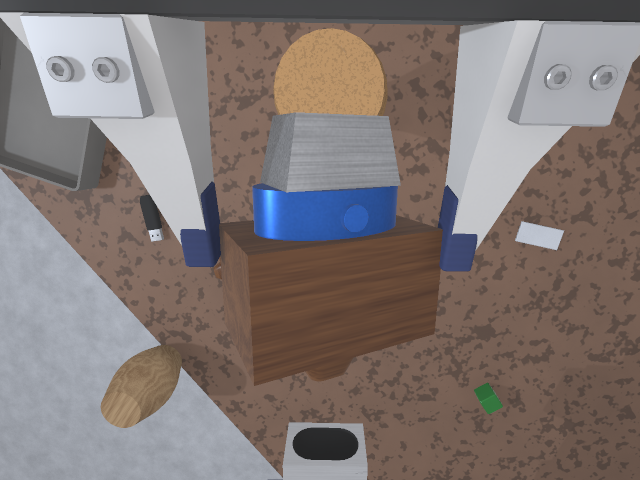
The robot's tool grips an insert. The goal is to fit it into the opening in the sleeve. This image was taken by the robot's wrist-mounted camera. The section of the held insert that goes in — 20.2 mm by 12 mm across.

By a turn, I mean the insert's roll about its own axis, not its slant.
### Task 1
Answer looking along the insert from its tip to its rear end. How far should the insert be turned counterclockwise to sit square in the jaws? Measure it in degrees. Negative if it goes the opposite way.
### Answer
26.9
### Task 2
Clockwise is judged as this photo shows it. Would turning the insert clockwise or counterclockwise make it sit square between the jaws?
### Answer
Clockwise
